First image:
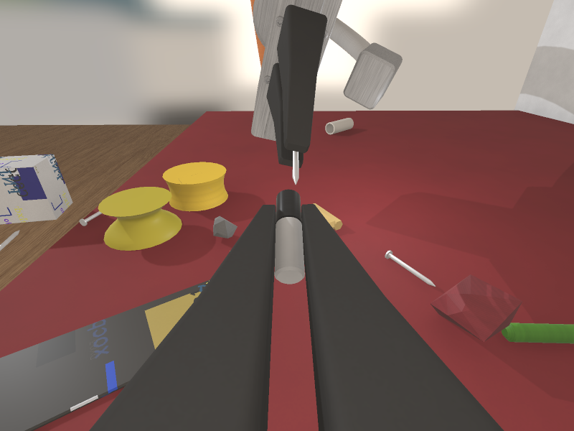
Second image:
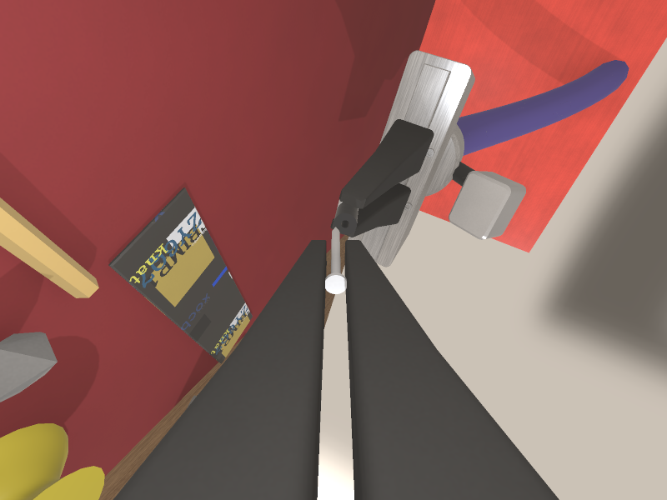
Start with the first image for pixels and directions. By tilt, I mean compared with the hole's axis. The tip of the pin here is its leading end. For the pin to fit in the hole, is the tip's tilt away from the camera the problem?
Yes
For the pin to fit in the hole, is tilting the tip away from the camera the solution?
No
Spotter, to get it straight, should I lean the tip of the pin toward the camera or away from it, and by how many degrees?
Toward the camera, 5°
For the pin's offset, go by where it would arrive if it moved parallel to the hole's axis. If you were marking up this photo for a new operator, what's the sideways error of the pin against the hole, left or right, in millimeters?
Right, 2.8 mm
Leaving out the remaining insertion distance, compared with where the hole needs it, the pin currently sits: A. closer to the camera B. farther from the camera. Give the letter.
B
